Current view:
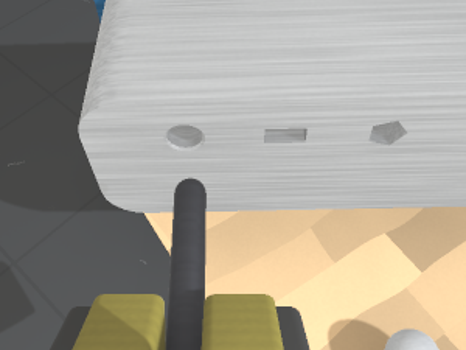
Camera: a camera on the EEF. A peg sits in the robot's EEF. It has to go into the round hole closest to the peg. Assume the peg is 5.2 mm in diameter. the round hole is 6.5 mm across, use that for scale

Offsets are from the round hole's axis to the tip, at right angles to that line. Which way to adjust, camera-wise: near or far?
Far.

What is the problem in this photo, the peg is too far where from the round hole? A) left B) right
B
